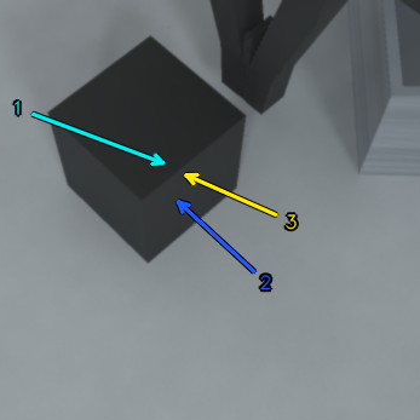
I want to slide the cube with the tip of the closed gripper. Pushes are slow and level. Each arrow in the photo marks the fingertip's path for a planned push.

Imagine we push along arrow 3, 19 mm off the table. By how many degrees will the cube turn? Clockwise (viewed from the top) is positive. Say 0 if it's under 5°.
0
